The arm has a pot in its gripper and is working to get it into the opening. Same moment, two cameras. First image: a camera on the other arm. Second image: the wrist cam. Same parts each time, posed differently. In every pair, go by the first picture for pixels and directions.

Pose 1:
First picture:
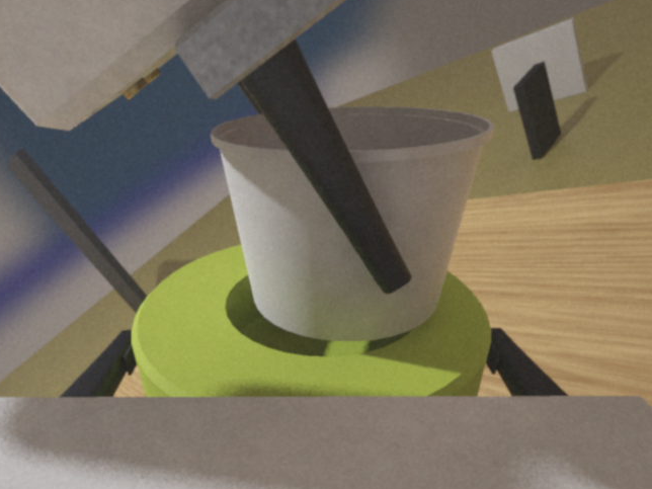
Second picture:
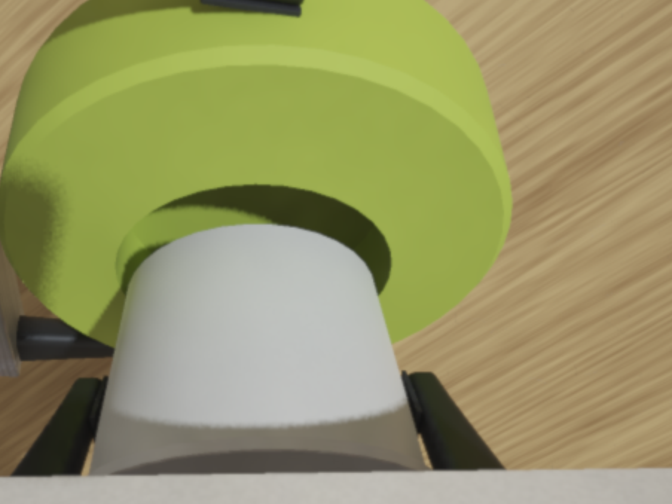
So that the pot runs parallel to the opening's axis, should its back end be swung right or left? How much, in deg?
right, 1°
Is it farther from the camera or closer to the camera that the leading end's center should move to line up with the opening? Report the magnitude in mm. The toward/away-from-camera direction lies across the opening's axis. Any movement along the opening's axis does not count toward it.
closer, 1.1 mm
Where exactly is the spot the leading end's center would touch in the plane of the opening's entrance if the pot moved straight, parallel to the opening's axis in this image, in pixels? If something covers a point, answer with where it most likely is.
(344, 296)
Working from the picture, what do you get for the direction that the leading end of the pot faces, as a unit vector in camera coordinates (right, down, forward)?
[0.04, 0.86, 0.51]
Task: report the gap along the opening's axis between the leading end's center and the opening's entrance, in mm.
2.2 mm

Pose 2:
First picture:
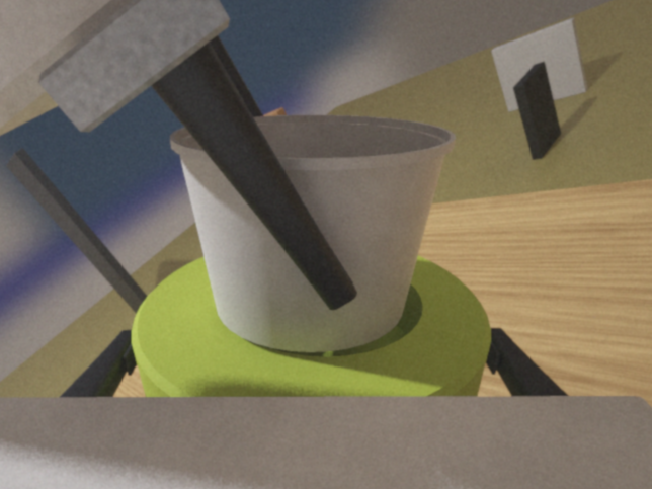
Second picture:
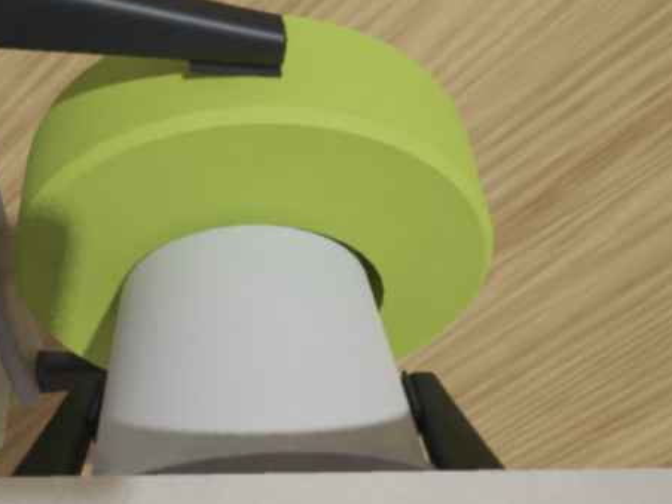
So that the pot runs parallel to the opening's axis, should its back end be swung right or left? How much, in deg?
left, 1°
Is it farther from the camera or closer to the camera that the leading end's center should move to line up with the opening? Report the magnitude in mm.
farther, 2.9 mm
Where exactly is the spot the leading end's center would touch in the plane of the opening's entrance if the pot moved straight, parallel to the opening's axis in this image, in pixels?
(309, 302)
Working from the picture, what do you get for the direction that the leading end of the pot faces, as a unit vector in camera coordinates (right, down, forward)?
[0.00, 0.87, 0.49]
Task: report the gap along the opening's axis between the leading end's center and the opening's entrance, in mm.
1.1 mm

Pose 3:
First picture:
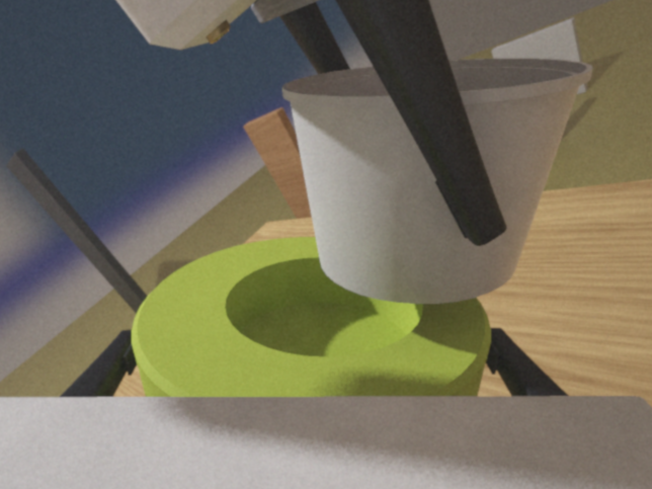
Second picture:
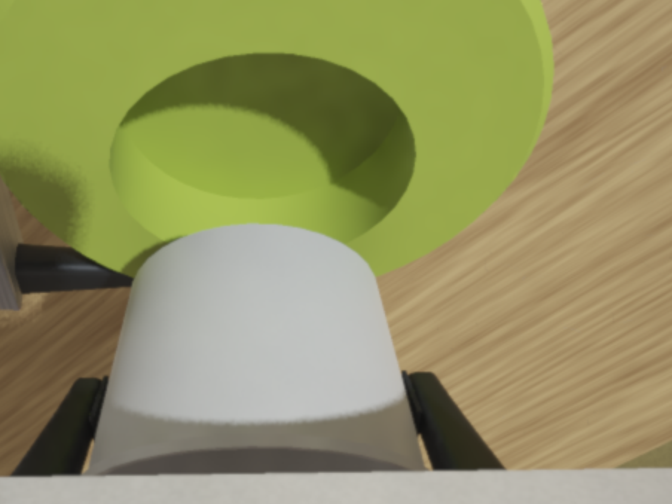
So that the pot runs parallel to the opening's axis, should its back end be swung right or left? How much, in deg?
right, 3°
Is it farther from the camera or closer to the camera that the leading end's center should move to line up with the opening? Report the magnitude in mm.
closer, 5.9 mm
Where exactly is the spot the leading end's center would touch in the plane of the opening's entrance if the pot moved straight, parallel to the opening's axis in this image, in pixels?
(408, 293)
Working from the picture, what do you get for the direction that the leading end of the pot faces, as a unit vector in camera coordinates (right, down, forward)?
[0.08, 0.84, 0.53]
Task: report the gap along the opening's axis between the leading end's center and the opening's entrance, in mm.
13.0 mm

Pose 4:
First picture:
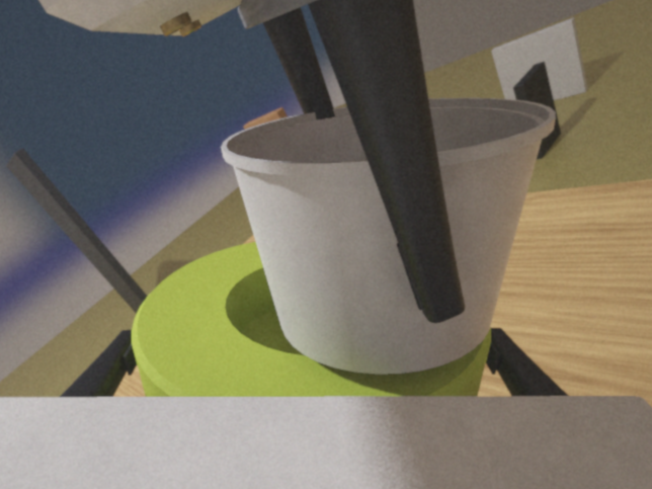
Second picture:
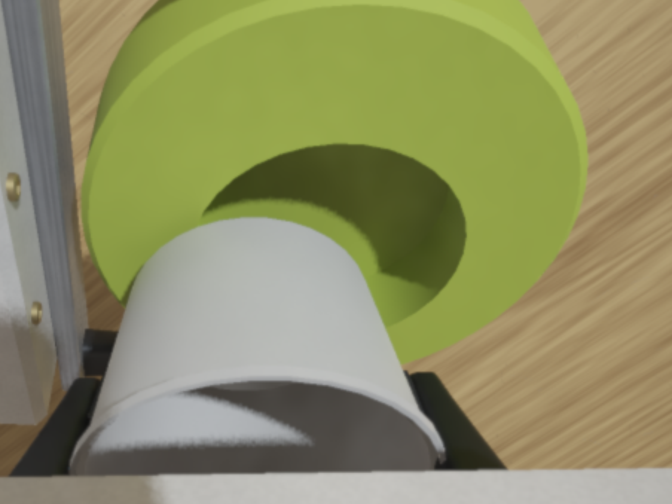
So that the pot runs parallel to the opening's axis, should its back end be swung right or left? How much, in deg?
right, 5°
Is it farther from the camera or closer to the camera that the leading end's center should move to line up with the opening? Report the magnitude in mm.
farther, 13.4 mm
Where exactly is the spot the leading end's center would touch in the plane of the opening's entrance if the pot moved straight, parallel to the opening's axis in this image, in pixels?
(380, 324)
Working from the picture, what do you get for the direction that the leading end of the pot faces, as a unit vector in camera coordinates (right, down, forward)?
[0.12, 0.86, 0.50]
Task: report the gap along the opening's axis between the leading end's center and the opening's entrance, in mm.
4.8 mm

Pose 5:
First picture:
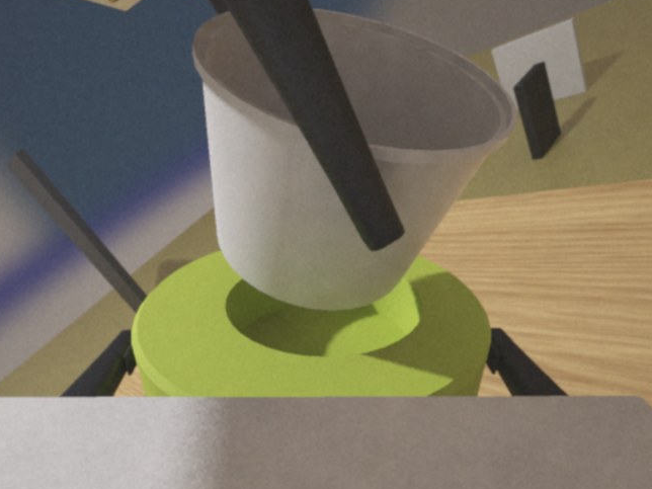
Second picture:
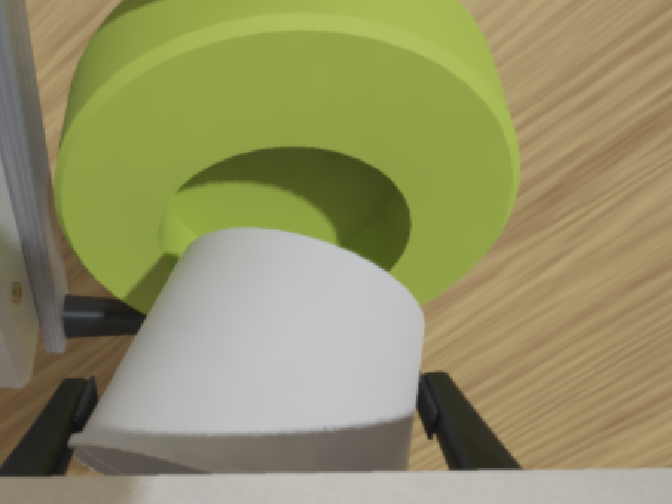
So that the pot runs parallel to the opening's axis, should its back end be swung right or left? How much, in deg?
left, 12°
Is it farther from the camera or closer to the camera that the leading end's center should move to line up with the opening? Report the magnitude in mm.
closer, 2.0 mm
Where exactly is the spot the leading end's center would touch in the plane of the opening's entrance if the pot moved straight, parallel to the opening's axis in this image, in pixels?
(313, 294)
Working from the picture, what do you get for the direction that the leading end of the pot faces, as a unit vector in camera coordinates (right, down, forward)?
[-0.17, 0.65, 0.74]
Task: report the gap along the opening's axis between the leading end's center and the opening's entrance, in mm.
18.7 mm

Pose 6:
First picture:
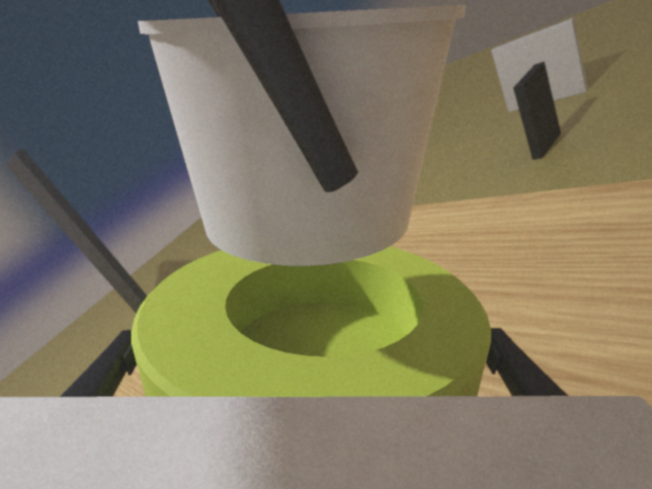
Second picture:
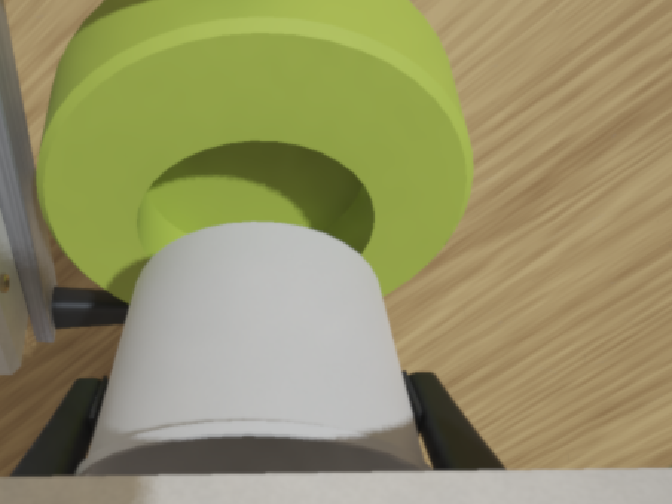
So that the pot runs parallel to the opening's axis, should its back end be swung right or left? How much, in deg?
right, 1°
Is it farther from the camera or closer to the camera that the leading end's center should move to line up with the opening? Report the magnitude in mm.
farther, 1.0 mm
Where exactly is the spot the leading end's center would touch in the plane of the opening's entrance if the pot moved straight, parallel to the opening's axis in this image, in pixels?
(307, 299)
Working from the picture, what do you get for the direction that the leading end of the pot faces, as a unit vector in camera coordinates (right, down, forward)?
[0.04, 0.84, 0.55]
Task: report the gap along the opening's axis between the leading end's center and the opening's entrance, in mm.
25.5 mm
